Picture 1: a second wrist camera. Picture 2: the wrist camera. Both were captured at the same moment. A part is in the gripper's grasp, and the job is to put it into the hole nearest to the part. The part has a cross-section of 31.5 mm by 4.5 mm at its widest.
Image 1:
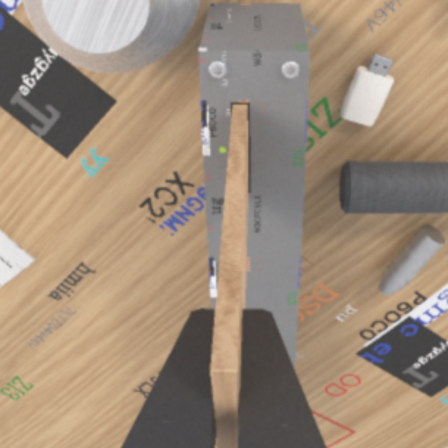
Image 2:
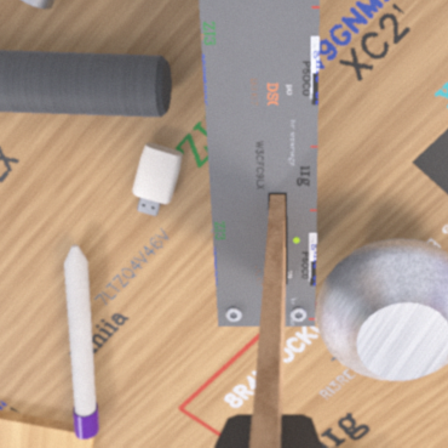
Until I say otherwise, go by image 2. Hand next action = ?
It's lined up and straight, so push it straight in.
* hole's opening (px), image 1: (240, 149)
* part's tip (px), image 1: (240, 149)
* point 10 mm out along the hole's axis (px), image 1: (240, 166)
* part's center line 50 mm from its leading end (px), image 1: (235, 254)
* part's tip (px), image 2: (278, 240)
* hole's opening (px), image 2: (278, 239)
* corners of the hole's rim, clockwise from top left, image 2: (268, 192), (287, 192), (287, 284), (269, 284)
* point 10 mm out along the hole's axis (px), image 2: (277, 256)
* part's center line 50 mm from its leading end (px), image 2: (273, 347)
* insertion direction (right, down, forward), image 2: [0.00, -0.38, 0.93]
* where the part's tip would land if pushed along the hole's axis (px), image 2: (278, 240)
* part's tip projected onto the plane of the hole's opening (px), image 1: (240, 149)
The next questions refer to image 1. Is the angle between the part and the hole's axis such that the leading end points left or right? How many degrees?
0 deg
